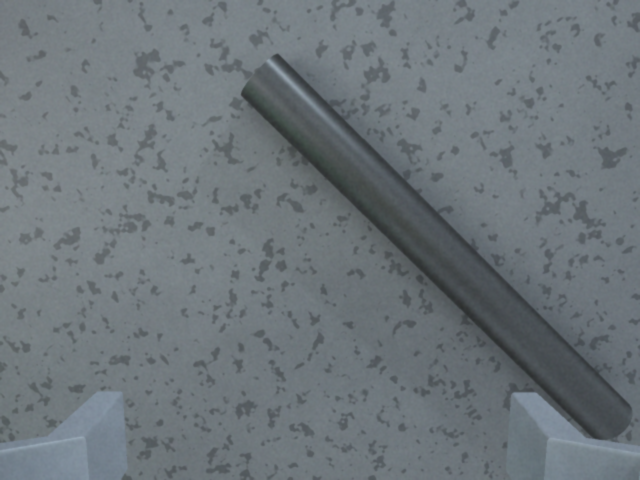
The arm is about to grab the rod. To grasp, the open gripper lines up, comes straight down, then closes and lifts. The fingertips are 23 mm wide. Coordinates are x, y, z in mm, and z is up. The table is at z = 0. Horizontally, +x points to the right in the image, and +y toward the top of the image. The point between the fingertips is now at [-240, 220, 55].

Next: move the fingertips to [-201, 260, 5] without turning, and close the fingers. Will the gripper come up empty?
No

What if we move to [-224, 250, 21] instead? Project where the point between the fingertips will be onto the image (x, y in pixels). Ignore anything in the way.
[364, 291]

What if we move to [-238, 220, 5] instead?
[321, 360]

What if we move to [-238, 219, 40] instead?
[324, 409]

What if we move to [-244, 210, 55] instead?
[301, 464]

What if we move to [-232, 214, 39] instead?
[343, 421]
